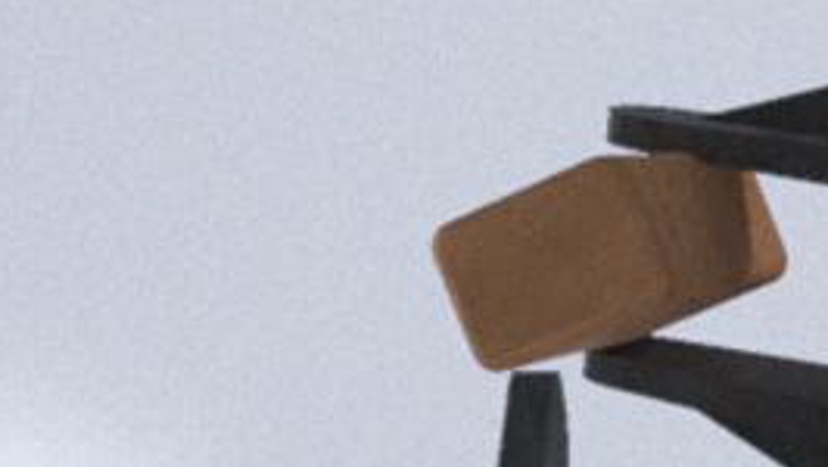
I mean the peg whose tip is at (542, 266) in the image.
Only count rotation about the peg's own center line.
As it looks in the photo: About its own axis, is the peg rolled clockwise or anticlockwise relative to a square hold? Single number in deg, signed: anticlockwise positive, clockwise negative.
+31.2
